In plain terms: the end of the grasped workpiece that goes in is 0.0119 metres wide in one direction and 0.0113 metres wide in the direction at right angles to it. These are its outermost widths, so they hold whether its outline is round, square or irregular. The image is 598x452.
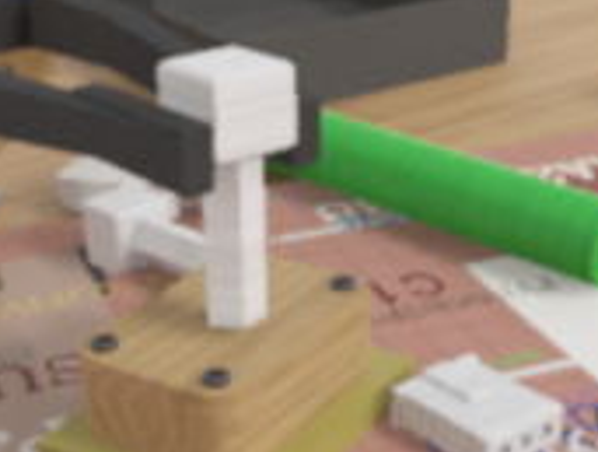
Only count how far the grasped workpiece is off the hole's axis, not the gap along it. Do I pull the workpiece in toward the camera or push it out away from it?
Push it out away from the camera, 4 mm.
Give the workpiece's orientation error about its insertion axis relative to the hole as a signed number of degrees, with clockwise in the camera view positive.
18°
